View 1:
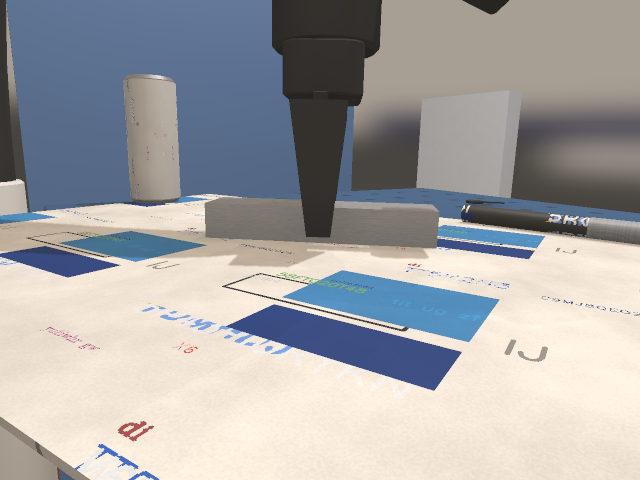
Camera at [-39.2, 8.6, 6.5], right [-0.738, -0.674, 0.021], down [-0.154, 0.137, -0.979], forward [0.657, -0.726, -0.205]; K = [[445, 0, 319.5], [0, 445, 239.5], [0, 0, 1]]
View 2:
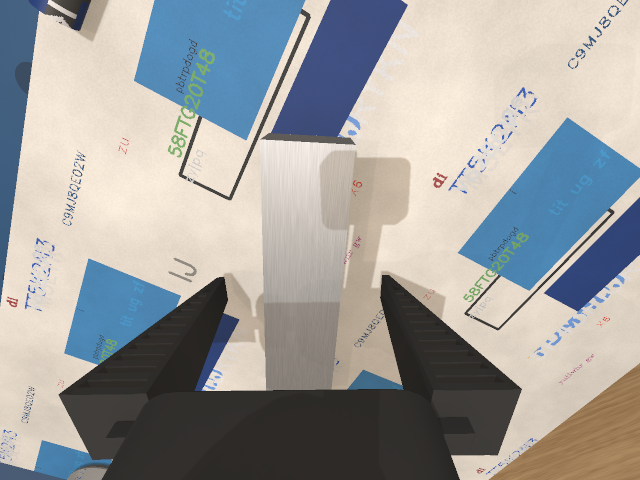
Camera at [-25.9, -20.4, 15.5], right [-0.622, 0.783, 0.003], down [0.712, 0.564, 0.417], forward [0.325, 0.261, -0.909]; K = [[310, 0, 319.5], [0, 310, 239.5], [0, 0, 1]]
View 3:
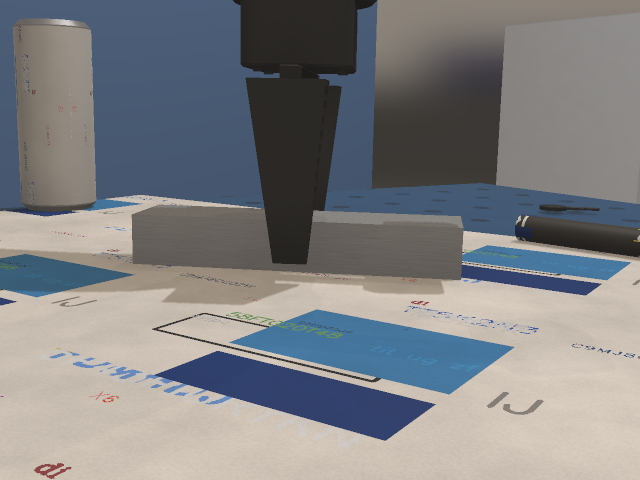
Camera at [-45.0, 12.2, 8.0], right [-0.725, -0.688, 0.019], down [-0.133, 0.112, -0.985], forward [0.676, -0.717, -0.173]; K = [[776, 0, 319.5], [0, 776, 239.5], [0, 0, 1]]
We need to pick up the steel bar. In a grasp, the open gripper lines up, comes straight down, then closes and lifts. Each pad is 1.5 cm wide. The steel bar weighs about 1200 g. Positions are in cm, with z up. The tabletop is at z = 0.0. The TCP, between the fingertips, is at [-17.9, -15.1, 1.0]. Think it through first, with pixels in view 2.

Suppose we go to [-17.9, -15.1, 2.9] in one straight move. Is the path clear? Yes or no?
Path of the gripper's tip: [303, 287] to [301, 309]
Height above the table: 1.0 cm to 2.9 cm
Nothing is in the way.
Answer: Yes
